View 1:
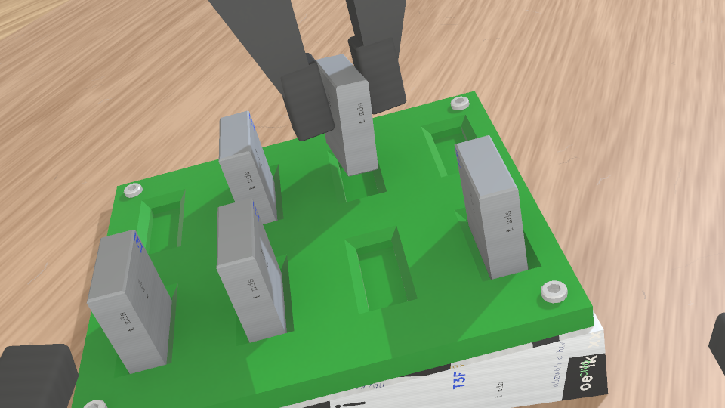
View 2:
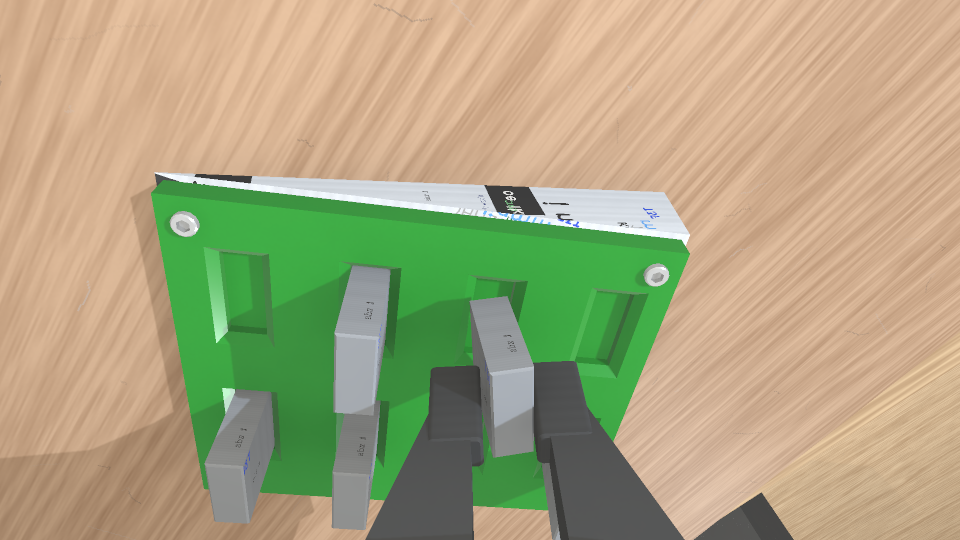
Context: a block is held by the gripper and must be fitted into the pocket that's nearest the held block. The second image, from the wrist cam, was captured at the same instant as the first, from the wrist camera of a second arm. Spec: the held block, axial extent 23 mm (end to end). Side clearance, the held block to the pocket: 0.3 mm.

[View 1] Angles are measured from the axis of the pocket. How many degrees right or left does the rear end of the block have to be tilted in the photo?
7.0° left.
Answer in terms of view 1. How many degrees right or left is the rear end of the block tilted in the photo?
7.0° right.
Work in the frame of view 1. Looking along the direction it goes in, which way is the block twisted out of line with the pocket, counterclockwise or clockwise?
It's twisted 10.4° counterclockwise out of line.
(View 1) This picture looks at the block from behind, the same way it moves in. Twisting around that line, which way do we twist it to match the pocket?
Clockwise.
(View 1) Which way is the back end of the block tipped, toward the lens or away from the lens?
Away from the lens
